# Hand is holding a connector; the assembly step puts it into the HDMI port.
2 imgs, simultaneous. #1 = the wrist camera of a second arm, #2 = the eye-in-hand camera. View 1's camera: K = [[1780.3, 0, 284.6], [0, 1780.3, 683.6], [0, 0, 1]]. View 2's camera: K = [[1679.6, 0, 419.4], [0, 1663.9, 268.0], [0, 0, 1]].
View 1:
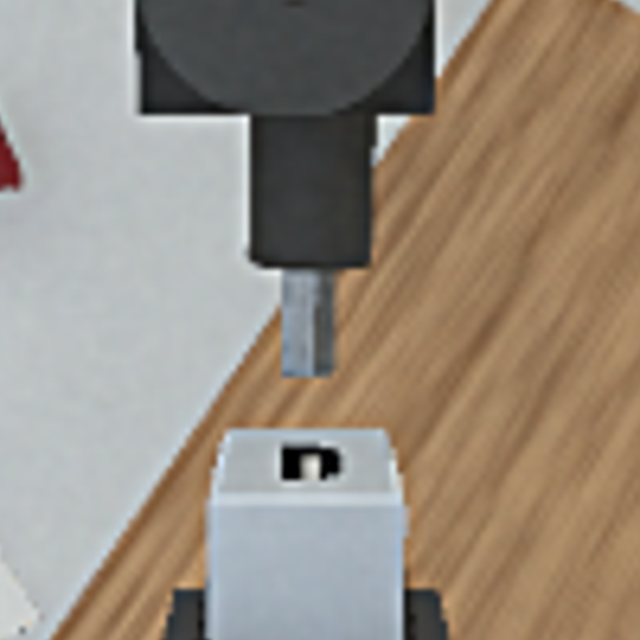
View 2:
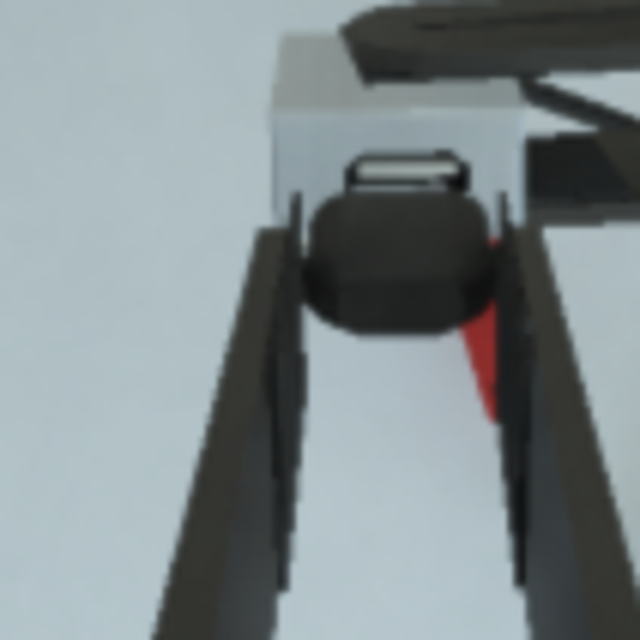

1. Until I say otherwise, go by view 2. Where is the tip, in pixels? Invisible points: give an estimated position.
(399, 202)

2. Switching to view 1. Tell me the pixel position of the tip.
(306, 367)

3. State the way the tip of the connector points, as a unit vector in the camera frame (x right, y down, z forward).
[-0.02, 0.95, 0.31]

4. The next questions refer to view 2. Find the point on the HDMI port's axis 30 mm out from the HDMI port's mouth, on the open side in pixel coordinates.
(415, 281)

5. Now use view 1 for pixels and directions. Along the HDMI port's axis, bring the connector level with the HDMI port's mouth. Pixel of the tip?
(306, 459)

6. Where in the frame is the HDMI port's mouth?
(311, 462)

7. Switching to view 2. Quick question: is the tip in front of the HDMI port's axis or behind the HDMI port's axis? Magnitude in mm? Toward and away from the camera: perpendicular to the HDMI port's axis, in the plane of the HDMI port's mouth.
0 mm

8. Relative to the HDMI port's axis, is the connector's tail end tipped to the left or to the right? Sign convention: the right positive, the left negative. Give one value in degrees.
-1.0

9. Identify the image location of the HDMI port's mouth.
(407, 172)

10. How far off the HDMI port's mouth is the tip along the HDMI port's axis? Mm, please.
8 mm

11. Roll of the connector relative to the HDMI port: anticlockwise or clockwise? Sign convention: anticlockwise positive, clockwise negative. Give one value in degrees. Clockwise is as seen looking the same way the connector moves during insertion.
1.2

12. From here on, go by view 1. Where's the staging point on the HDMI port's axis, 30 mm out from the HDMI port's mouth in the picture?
(312, 102)

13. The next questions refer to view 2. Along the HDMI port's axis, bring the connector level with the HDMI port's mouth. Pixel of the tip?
(398, 176)

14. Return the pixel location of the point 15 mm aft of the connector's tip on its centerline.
(399, 254)

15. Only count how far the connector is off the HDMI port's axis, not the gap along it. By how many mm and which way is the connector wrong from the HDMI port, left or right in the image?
1 mm left

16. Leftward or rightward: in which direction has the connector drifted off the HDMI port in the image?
Leftward

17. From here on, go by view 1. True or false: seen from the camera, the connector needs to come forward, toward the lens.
True

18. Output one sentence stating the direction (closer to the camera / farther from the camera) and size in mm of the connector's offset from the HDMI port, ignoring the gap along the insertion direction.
The connector is 1 mm farther from the camera.
